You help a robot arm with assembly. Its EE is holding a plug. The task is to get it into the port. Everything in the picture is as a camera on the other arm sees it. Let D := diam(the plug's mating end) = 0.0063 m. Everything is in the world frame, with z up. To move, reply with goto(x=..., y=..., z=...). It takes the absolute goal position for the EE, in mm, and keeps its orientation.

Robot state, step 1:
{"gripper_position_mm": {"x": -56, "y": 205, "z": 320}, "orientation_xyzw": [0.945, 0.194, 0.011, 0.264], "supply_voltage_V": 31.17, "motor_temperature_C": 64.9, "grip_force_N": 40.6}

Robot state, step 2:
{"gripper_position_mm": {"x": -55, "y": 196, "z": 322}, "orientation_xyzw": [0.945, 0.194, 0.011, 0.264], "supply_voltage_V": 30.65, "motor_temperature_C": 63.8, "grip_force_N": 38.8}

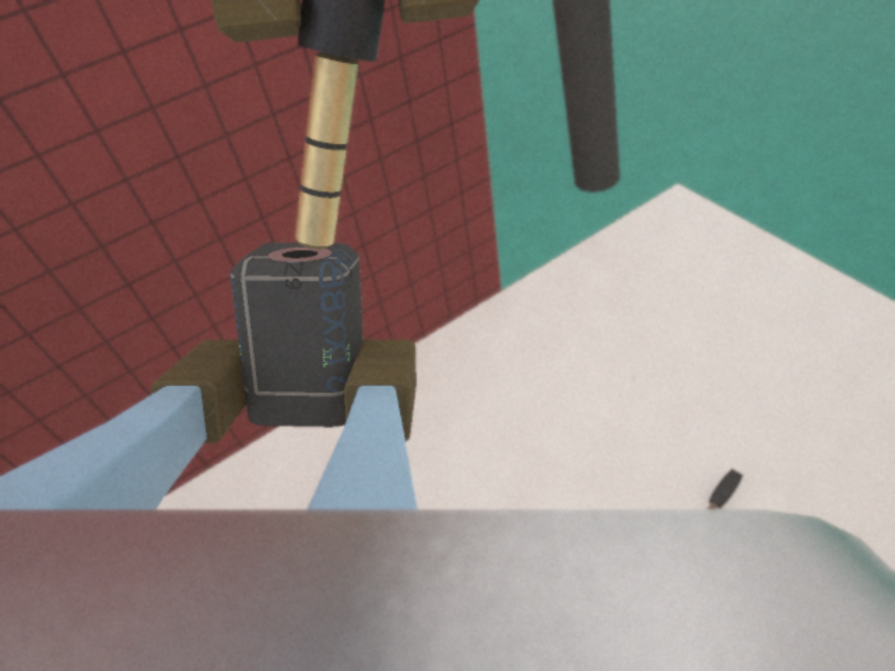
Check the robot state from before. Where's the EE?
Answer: {"x": -55, "y": 196, "z": 322}
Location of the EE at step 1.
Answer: {"x": -56, "y": 205, "z": 320}
